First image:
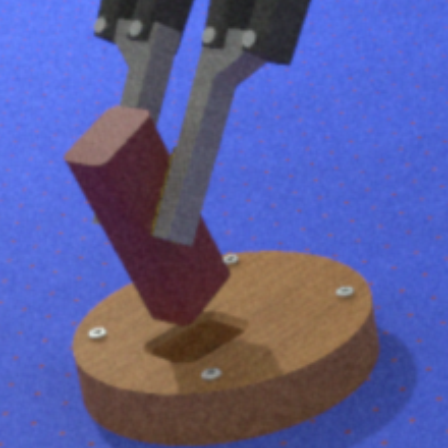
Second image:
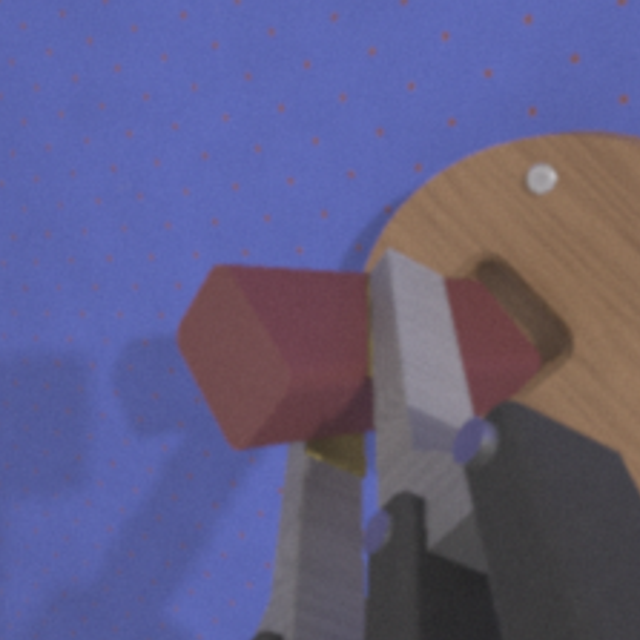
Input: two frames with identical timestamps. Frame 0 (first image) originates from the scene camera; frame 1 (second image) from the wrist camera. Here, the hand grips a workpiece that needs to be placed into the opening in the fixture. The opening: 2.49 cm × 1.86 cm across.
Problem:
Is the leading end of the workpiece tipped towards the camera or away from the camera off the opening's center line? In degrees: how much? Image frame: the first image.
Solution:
Away, 13°
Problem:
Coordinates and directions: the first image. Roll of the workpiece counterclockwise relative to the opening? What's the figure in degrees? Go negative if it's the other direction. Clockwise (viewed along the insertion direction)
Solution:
5
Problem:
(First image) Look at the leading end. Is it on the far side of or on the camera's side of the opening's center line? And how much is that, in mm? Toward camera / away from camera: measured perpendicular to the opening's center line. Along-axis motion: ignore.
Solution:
Far side, 1 mm
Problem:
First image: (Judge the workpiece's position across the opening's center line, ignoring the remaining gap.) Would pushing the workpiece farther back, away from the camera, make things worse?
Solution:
Yes
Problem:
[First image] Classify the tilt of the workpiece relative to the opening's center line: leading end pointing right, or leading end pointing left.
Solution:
Right
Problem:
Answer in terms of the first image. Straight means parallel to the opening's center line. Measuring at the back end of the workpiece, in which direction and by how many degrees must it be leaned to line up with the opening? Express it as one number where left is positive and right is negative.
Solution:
-14°
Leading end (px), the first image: [191, 294]
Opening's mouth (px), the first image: [196, 336]
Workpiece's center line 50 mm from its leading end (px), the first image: [121, 164]
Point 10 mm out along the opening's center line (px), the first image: [191, 305]
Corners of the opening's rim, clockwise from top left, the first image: [144, 347], [206, 311], [249, 325], [187, 362]
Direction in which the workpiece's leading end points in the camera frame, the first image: [0.35, 0.81, 0.46]
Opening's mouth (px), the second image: [496, 327]
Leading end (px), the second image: [480, 346]
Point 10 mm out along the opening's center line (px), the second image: [479, 340]
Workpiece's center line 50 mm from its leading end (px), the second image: [285, 353]
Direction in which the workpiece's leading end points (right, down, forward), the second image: [0.73, -0.03, 0.68]
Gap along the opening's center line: 13 mm
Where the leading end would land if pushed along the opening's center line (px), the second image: [502, 329]
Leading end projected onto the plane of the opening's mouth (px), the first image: [198, 334]
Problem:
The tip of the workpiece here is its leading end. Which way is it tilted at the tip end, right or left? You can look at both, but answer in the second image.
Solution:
right
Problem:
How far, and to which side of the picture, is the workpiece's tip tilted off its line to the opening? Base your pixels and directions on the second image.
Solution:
16° to the right
